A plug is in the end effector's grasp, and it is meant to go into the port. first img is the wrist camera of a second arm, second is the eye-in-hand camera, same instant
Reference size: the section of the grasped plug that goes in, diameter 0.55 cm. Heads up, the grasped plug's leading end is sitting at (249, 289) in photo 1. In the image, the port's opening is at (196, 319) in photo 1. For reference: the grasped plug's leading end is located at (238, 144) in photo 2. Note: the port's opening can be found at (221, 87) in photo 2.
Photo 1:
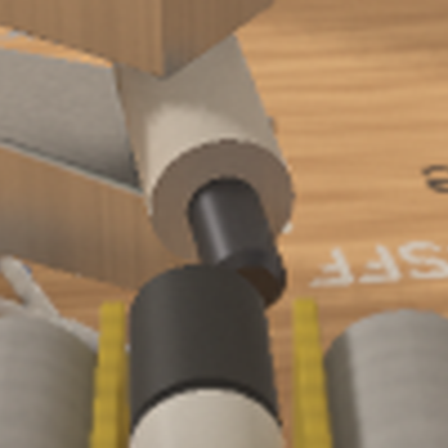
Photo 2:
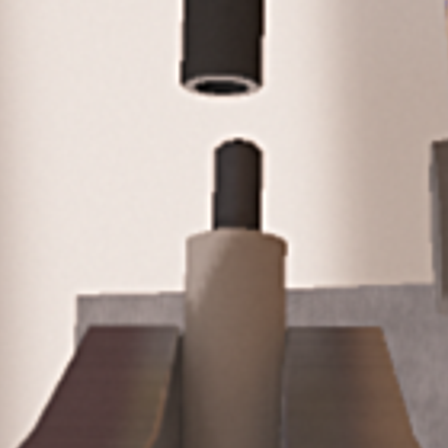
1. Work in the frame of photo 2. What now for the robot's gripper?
Swing the plug's tail end 6.4° away from the camera, pivoting on its leading end. Shift the plug 2 mm left and 4 mm towards the camera. Then guide it straight in.
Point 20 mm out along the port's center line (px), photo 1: (184, 159)
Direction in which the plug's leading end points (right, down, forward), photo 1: [0.16, 0.46, -0.88]
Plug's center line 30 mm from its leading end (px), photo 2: (233, 422)
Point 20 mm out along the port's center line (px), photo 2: (218, 274)
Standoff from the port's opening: 5 mm
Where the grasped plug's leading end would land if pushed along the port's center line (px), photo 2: (239, 96)
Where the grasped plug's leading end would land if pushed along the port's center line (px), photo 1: (255, 337)

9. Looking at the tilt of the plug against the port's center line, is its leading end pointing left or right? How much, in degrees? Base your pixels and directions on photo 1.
Right, 6.4°

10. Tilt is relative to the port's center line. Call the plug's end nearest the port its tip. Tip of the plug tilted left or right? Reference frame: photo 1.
Right
